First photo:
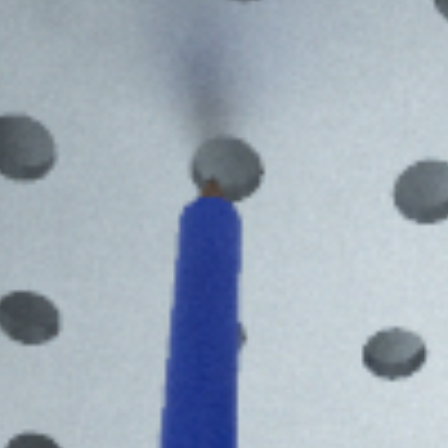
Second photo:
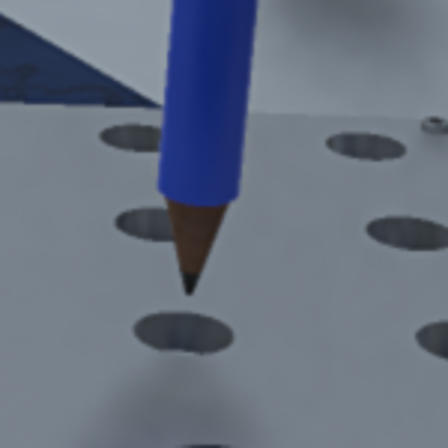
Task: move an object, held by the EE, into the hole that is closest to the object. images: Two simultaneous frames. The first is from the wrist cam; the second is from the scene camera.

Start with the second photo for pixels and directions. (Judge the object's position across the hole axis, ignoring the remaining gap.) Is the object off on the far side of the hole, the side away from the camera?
Yes

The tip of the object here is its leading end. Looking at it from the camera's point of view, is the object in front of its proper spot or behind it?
behind
